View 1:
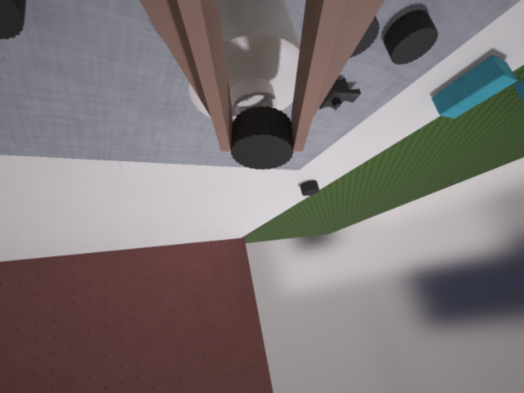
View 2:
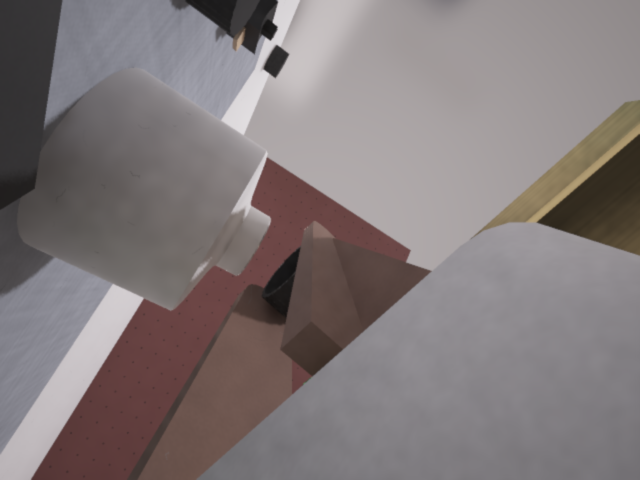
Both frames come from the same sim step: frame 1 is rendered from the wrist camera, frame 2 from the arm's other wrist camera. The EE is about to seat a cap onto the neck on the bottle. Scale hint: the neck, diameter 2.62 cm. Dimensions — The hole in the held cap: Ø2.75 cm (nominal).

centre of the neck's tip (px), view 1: (254, 108)
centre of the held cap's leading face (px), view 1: (262, 127)
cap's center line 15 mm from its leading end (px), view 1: (262, 151)
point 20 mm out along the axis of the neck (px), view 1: (261, 139)
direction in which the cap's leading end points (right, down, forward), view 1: [0.00, -0.91, 0.42]
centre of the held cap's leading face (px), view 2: (289, 266)
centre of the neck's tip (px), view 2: (253, 246)
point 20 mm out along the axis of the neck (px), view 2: (297, 270)
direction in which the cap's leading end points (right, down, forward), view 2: [-0.70, -0.68, -0.22]
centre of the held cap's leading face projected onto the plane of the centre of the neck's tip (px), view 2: (254, 247)
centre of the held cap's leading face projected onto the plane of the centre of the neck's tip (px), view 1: (256, 103)
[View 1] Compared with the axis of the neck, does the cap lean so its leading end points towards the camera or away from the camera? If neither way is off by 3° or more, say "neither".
away
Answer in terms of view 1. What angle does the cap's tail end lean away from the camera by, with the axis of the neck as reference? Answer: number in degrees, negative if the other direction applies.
-8
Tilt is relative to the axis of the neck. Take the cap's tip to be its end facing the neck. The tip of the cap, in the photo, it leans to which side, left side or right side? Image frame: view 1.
right
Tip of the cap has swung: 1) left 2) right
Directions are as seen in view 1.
2
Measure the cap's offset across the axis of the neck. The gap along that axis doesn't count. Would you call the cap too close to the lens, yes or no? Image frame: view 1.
Yes
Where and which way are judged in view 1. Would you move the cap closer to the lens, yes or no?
No
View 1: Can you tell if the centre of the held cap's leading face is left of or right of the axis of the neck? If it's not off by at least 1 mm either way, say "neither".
right
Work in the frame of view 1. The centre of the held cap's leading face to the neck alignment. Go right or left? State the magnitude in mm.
left, 1.8 mm
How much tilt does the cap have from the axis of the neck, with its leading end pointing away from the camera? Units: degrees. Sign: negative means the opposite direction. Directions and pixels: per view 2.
2
